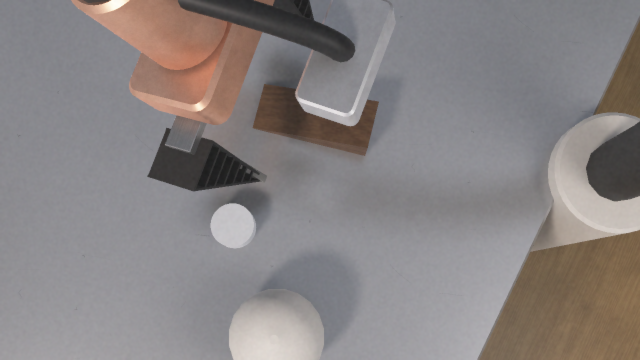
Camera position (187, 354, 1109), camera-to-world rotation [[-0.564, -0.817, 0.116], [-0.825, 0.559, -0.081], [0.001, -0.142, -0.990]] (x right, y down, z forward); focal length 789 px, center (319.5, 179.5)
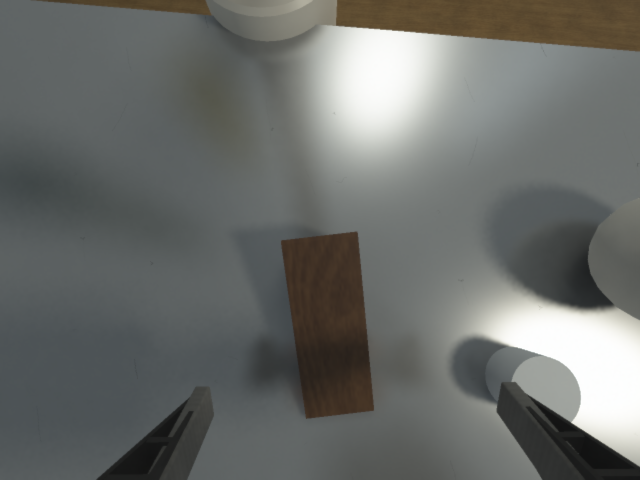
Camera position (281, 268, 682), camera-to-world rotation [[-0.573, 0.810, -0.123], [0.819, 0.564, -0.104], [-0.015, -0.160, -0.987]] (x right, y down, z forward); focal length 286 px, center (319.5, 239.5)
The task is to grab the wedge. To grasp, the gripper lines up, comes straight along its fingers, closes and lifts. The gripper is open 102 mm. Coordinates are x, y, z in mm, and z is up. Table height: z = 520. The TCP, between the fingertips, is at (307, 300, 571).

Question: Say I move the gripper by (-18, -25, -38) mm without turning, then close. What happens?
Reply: It's held firmly, and lifts cleanly.

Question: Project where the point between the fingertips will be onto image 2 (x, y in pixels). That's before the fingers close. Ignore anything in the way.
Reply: (324, 307)

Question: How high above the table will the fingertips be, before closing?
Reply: 13 mm

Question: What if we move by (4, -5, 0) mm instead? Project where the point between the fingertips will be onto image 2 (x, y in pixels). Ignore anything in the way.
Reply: (335, 400)
